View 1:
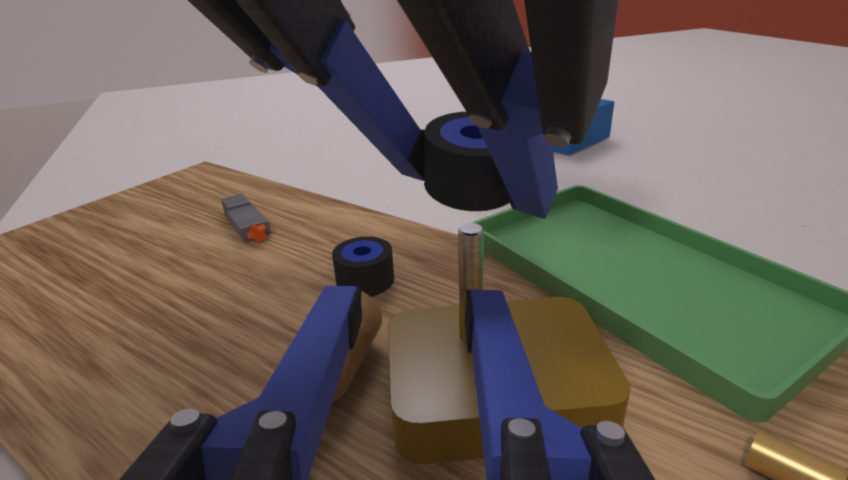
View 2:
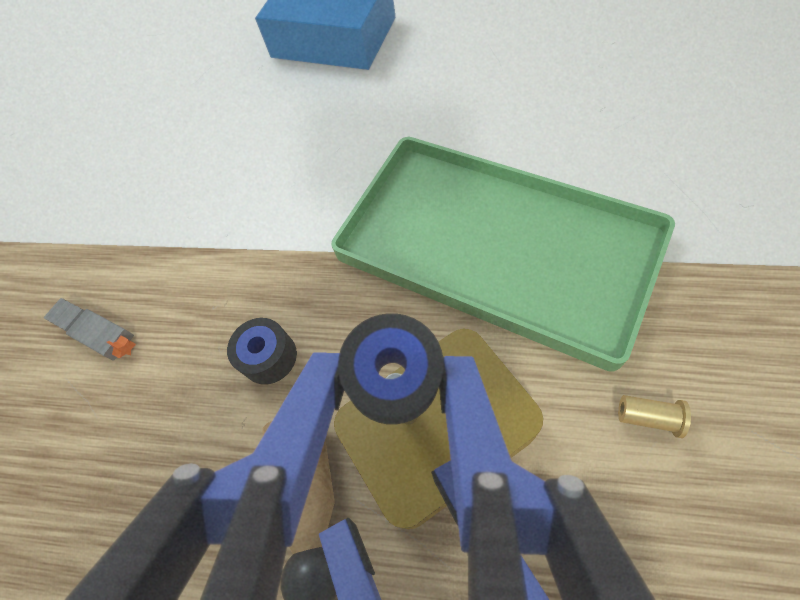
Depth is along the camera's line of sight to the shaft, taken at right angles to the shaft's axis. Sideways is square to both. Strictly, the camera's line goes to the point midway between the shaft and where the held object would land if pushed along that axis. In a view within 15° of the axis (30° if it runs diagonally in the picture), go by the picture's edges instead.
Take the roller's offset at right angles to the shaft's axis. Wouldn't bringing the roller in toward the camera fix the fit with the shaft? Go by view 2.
No
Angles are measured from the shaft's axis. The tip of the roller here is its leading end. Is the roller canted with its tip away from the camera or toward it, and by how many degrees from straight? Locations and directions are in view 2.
Tip away from the camera, 8°
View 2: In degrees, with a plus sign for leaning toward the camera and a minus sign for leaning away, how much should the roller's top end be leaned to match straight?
-8°
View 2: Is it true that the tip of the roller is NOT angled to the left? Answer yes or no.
no
